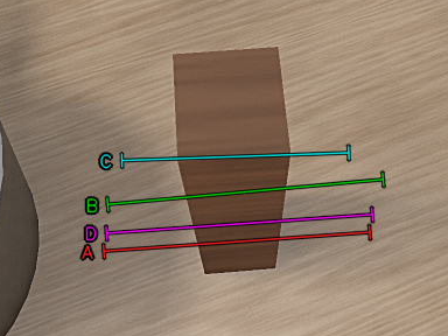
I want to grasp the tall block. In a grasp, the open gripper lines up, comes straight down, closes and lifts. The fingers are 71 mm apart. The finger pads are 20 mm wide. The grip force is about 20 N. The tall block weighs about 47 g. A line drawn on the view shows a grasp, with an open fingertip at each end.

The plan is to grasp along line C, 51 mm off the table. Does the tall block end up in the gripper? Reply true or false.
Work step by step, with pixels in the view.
Open fingertips: (122, 160) and (348, 152)
Way in: clear.
The fingers overlap it by 53 mm from their tips.
Width at the pads: 25 mm
Once gripped, the pads press on it head-on.
Weight: about 47 g
Center of mass: (234, 182), 10 mm horizontally from the middle of where it's gripped
The pads can hold that.
Answer: true
